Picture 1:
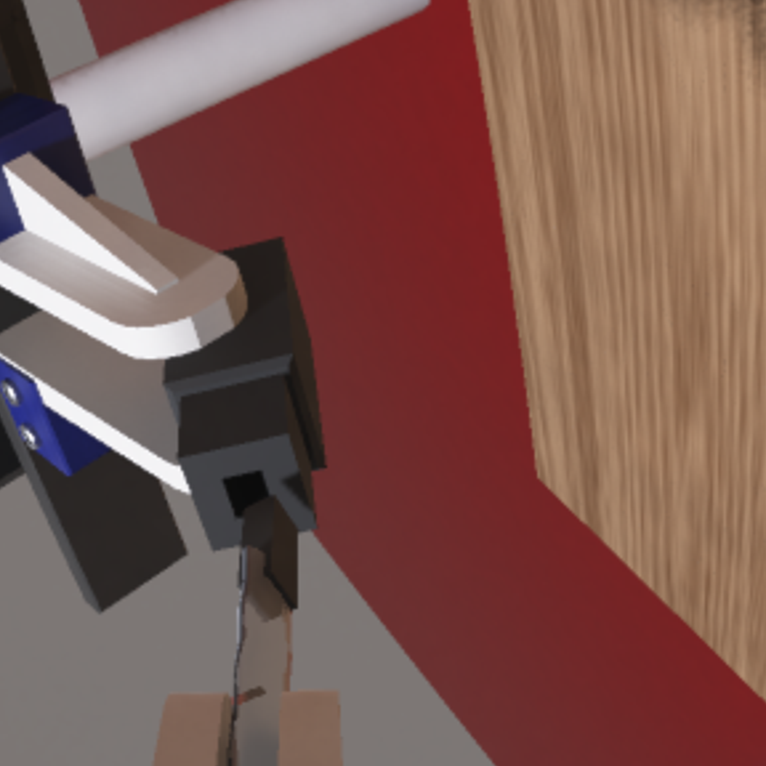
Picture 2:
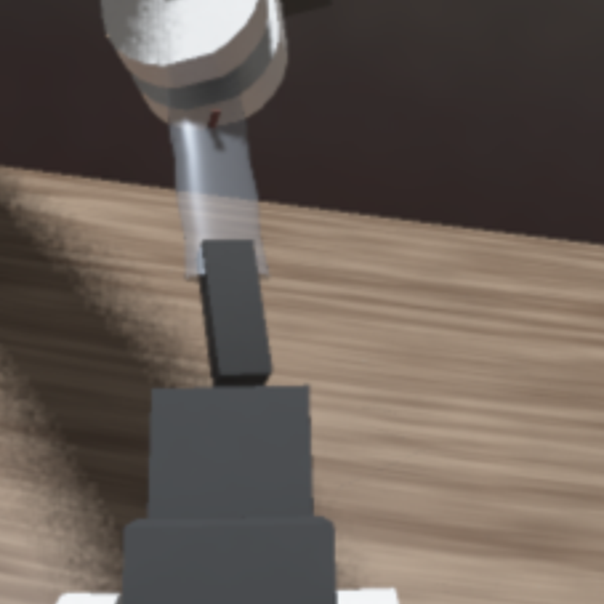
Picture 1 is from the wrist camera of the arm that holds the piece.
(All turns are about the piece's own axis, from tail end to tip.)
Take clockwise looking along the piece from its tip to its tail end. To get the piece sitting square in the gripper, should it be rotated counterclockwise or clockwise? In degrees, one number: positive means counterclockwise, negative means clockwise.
27

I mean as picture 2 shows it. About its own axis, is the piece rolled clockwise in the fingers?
yes

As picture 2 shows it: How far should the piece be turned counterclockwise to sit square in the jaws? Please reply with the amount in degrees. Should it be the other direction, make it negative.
27
